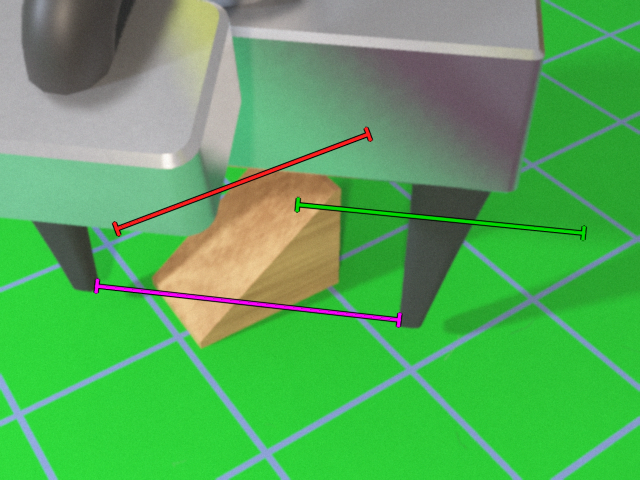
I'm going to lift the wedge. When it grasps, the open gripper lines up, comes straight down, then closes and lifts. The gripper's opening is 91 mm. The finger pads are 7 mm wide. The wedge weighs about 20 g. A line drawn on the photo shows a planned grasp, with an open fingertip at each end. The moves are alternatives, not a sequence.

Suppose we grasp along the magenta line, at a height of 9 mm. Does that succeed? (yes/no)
no

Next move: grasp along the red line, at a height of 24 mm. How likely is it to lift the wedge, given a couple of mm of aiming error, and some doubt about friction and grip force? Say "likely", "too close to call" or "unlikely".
unlikely
